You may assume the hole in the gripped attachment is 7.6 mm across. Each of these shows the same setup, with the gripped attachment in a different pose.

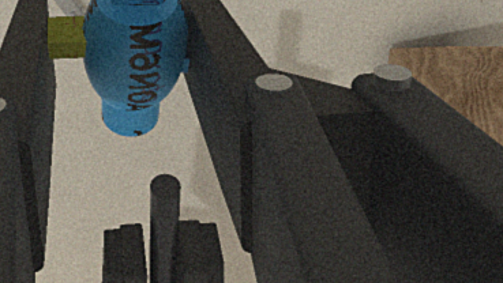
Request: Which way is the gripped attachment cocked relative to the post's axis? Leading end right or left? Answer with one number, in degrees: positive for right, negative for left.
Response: -2.9
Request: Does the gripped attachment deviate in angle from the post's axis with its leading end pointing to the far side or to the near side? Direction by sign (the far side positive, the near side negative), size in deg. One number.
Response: 3.4
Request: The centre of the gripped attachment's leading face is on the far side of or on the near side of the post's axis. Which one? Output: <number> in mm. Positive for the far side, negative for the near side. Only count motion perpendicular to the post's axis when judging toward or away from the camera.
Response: 0.0

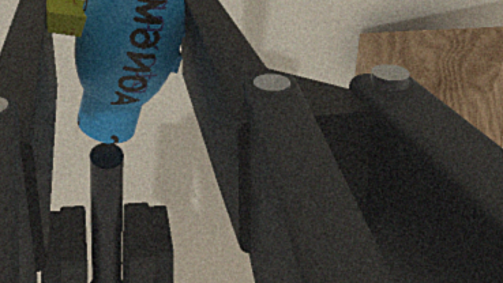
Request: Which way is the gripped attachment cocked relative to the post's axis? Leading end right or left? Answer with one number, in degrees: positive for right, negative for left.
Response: -11.8
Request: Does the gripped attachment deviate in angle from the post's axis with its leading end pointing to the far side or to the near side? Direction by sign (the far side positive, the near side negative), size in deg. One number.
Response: -9.8
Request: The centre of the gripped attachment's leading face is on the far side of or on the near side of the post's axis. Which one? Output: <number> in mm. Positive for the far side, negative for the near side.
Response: 1.7

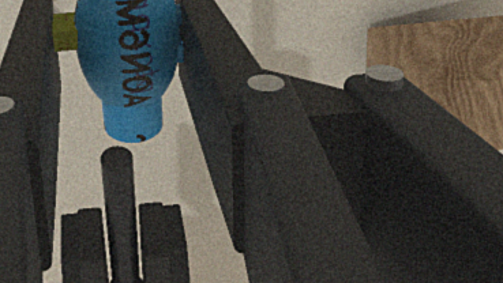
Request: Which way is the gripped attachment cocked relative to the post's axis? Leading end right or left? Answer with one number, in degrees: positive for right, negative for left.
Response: 0.6
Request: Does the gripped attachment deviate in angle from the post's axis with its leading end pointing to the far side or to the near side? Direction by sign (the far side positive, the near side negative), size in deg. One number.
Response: -7.0
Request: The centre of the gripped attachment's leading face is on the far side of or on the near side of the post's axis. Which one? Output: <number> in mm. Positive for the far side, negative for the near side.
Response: -1.8

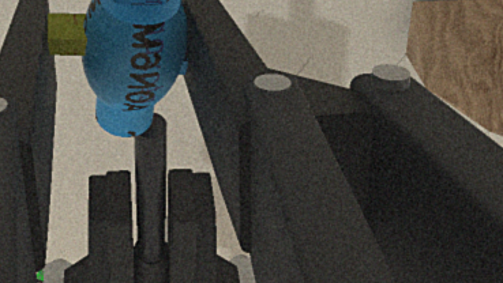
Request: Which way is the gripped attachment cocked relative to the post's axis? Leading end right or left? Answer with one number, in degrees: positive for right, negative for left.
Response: -6.7
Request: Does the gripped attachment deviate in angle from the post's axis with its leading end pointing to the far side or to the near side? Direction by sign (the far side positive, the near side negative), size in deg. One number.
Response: 1.7
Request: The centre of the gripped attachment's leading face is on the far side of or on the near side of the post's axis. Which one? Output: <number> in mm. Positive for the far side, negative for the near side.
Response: 0.6

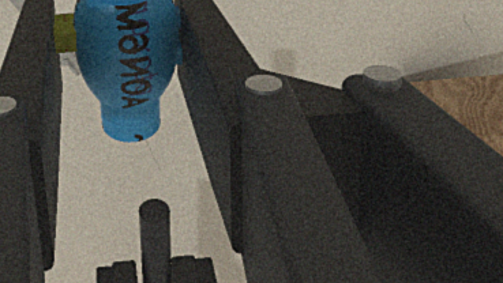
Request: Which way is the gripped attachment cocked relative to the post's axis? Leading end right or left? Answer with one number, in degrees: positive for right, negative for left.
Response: 0.1
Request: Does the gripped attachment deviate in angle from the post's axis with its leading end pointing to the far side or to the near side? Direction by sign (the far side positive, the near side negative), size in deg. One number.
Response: 0.0
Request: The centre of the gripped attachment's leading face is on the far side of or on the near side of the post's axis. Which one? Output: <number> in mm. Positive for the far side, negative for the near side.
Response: -1.2

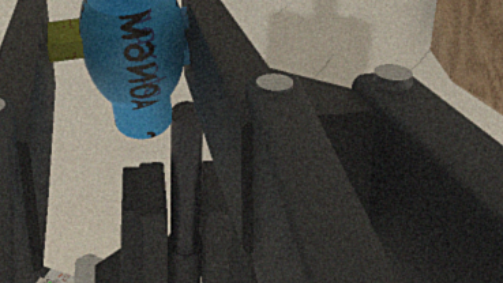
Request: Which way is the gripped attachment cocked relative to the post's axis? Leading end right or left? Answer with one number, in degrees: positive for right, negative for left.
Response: 4.2
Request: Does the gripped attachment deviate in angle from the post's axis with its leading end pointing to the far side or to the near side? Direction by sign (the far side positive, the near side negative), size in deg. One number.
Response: -1.7
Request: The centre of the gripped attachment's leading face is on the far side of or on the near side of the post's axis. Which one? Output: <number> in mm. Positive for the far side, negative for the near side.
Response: -3.5

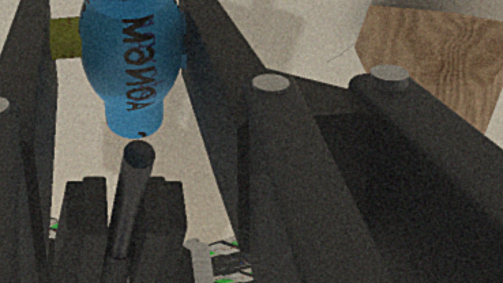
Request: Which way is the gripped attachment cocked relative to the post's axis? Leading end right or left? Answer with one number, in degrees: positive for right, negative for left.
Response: 9.6
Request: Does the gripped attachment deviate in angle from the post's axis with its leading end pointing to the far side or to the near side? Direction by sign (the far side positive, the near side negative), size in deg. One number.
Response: -7.5
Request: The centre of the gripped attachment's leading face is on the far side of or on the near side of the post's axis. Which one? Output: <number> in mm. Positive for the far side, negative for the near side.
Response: 1.8
